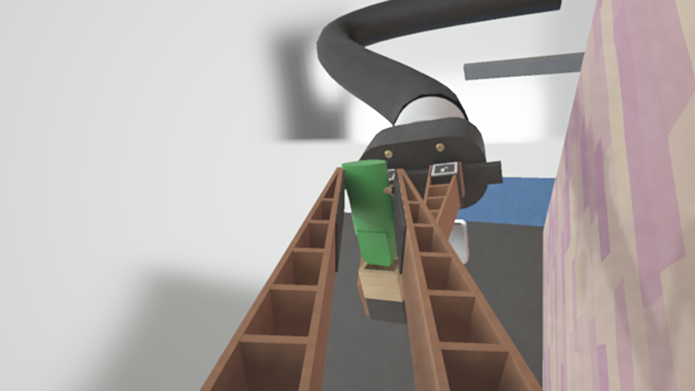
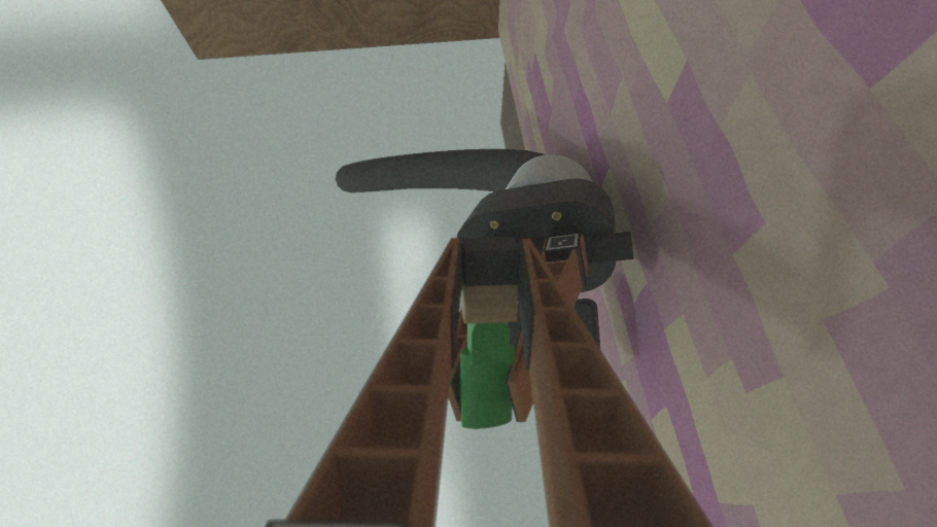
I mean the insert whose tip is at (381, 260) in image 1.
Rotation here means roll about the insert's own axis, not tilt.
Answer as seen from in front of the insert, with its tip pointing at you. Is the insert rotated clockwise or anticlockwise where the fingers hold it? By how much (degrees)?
Anticlockwise, 28 degrees

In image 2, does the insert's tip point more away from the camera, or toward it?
Toward

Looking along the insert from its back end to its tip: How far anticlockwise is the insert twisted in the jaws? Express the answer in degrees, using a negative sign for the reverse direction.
-28
